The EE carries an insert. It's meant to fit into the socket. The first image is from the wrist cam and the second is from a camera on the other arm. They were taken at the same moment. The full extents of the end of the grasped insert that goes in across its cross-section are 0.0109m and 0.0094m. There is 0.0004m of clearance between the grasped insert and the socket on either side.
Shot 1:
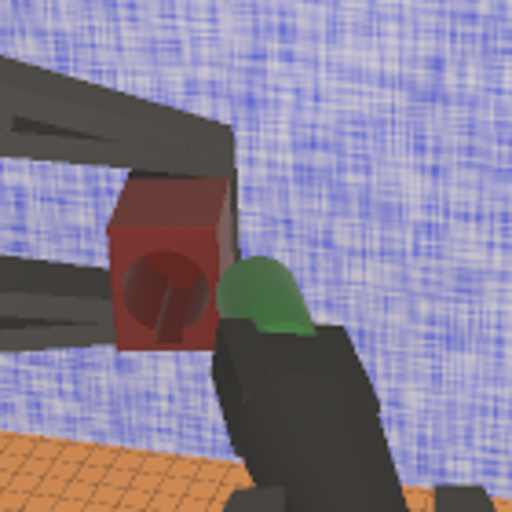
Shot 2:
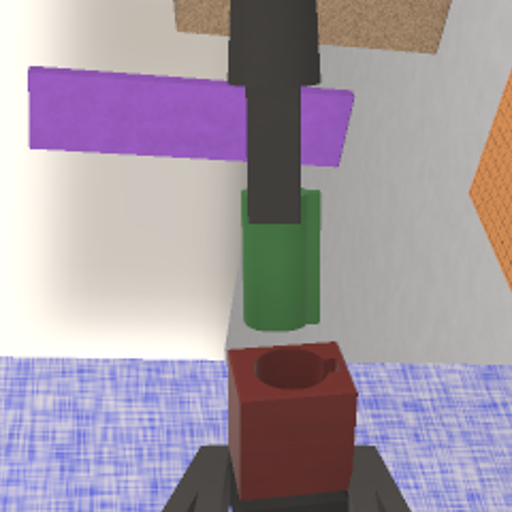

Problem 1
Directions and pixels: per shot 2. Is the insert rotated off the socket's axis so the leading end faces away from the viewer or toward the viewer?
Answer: toward

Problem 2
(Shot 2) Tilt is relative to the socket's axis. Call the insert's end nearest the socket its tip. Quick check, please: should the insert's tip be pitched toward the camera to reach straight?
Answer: No

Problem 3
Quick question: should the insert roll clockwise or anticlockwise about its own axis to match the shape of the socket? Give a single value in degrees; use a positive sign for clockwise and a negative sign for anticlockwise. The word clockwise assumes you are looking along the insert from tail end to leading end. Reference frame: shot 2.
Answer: -10.3

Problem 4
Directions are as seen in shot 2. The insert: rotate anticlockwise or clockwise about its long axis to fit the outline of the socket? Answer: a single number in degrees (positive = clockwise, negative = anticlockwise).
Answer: -10.3

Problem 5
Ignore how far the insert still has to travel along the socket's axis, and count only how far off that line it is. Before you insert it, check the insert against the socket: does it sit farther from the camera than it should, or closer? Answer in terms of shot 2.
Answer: Farther

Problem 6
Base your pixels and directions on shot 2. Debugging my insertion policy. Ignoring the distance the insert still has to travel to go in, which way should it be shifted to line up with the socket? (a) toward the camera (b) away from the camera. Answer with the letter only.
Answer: a

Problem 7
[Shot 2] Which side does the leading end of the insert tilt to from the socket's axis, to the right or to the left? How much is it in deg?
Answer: right, 1.7 deg

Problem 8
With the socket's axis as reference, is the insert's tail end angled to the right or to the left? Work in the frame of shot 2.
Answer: left
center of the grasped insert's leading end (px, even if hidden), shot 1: (255, 292)
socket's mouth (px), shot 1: (165, 291)
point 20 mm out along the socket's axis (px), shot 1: (143, 367)
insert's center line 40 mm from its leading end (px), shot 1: (319, 461)
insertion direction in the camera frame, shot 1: [-0.01, -0.40, 0.92]
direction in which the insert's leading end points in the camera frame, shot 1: [-0.23, -0.39, 0.89]
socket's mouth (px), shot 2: (291, 368)
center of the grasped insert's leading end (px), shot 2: (276, 322)
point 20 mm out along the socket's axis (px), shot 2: (294, 234)
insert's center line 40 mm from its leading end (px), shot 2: (273, 31)
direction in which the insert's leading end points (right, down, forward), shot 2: [0.00, 0.95, 0.31]
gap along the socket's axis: 1.1 mm
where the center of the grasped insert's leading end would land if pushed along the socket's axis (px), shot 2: (276, 328)
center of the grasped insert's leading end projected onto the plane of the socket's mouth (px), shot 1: (256, 288)
